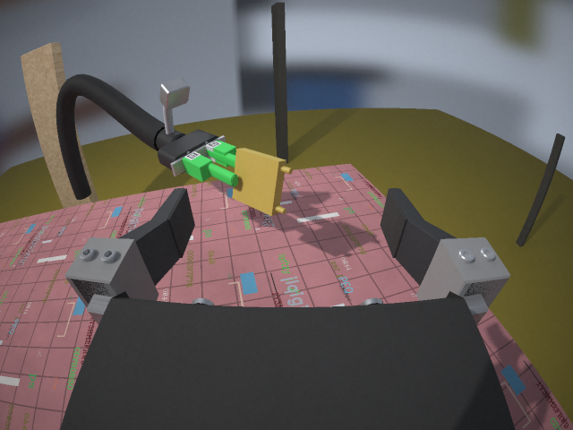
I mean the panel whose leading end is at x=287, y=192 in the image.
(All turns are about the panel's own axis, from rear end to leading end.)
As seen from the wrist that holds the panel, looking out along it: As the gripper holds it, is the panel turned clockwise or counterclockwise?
Counterclockwise

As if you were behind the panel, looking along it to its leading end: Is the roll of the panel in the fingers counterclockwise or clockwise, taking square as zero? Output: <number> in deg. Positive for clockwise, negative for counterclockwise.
-20

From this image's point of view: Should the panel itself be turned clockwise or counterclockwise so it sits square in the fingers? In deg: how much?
Counterclockwise, 20 degrees

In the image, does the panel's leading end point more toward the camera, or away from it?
Toward

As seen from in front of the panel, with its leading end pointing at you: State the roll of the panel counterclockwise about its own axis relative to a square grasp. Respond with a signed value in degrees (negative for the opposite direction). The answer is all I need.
-20
